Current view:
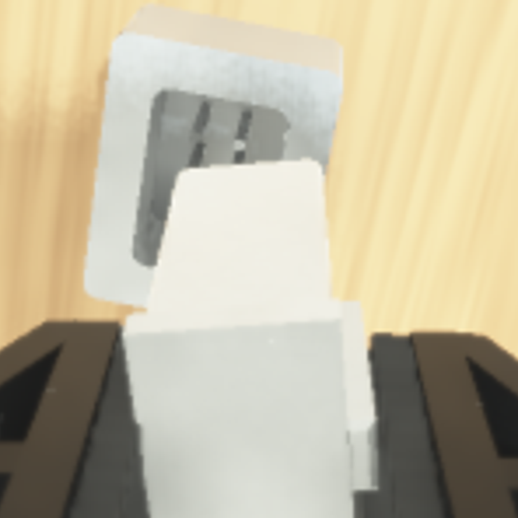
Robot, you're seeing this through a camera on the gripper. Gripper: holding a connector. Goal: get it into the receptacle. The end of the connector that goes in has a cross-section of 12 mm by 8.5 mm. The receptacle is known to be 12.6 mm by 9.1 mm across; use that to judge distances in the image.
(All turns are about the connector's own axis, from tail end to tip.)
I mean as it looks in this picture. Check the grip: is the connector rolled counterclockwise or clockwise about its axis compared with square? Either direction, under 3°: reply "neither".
Counterclockwise
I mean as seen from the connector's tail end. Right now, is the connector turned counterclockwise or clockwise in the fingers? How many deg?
6° counterclockwise
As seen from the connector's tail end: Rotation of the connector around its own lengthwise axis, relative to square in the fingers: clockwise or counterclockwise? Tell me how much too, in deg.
6° counterclockwise
